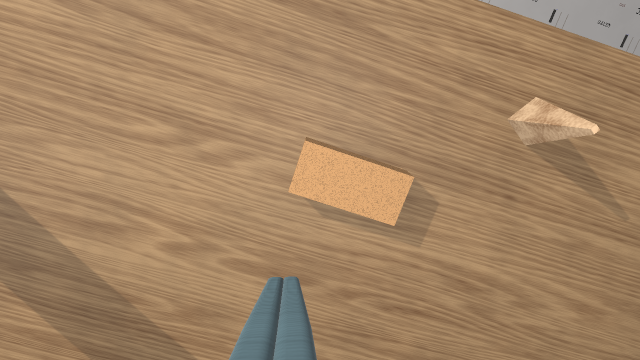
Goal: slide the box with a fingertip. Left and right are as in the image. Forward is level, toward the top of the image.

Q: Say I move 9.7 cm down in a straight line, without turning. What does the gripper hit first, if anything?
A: Nothing
